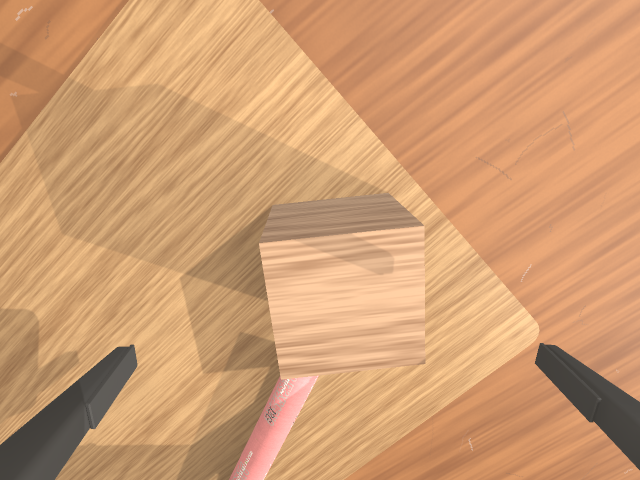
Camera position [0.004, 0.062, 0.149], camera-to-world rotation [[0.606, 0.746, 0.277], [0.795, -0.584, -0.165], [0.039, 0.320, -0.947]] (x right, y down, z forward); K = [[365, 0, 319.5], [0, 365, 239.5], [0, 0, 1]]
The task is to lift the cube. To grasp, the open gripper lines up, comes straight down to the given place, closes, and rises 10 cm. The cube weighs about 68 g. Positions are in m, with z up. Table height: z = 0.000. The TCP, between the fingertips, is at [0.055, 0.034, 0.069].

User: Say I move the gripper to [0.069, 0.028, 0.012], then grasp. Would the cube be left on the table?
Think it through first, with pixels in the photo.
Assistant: Open fingertips: [211, 299] and [459, 300]
Their height above the table: 0.012 m
Way in: clear.
The fingers overlap it by 0.036 m from their tips.
Width at the pads: 0.048 m
Once gripped, the pads press on it about 5° from head-on.
Weight: about 68 g
Center of mass: [340, 275], 0.016 m horizontally from the middle of where it's gripped
The pads can hold that.
Answer: No

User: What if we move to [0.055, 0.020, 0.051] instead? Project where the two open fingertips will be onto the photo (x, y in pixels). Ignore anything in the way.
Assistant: [130, 342] and [465, 341]

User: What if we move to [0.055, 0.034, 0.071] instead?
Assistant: [131, 361] and [542, 359]

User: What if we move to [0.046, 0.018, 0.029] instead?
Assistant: [133, 291] and [422, 292]

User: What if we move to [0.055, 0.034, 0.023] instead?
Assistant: [190, 278] and [464, 279]

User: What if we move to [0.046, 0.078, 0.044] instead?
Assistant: [258, 199] and [603, 204]

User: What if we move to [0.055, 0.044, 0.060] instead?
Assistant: [179, 313] and [549, 313]
